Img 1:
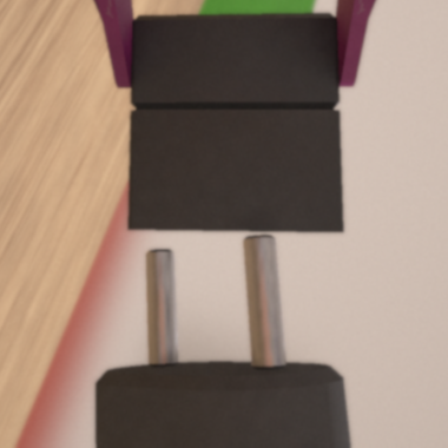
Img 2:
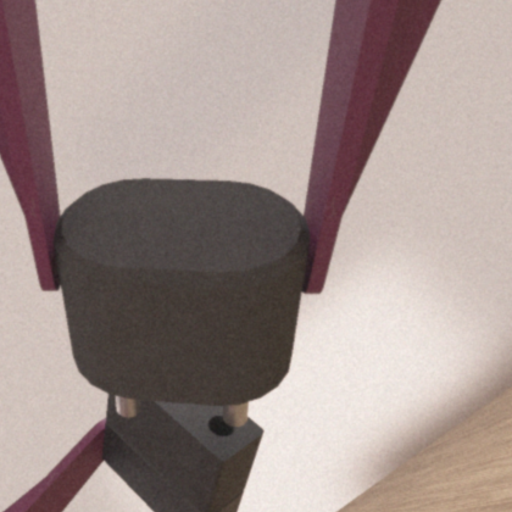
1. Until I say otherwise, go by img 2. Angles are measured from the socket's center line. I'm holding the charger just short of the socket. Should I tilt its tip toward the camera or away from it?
Toward the camera.
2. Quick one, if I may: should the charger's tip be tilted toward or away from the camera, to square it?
Toward
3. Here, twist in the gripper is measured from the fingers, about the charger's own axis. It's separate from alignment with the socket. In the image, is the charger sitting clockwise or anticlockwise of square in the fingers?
clockwise
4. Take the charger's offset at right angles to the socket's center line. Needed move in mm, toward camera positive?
-6 mm
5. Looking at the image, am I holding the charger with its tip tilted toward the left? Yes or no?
No
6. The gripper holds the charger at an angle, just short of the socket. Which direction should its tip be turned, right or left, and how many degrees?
Left, 8 degrees
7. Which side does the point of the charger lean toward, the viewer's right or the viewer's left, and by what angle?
The viewer's right, 8°
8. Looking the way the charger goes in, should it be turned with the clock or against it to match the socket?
With it
